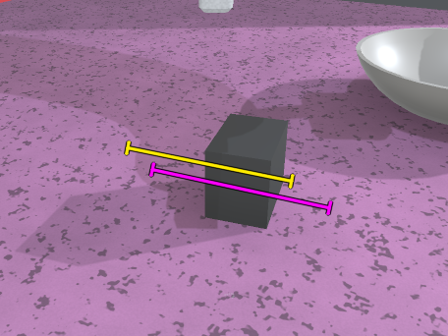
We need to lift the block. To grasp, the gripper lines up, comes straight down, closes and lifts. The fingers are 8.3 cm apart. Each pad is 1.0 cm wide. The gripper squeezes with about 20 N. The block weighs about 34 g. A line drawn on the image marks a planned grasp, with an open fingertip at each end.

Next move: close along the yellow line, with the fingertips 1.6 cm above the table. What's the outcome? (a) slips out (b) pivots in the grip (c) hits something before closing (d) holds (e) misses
d
